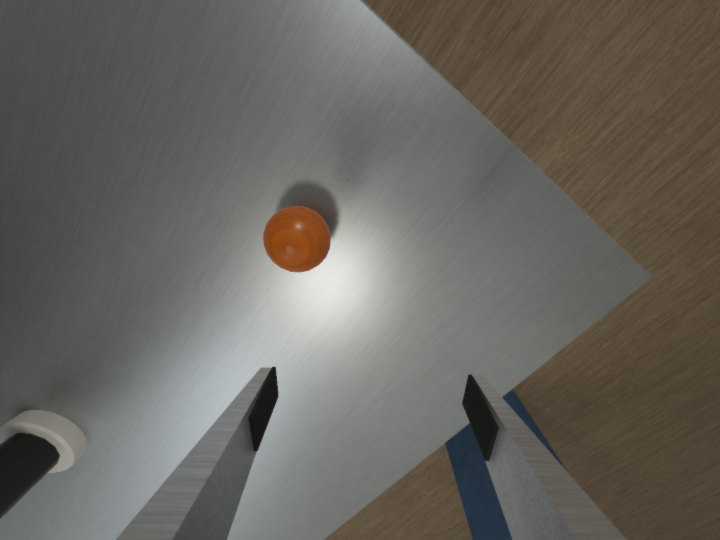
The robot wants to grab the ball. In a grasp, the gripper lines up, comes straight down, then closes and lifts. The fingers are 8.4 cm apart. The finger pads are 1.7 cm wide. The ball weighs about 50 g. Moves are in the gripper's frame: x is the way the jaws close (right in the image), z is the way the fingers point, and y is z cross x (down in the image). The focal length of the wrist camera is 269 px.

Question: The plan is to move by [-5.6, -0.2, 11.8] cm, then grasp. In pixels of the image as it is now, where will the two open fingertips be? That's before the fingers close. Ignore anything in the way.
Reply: [254, 274] and [352, 277]

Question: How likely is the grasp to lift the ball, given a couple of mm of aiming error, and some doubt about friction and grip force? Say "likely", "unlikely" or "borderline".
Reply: unlikely
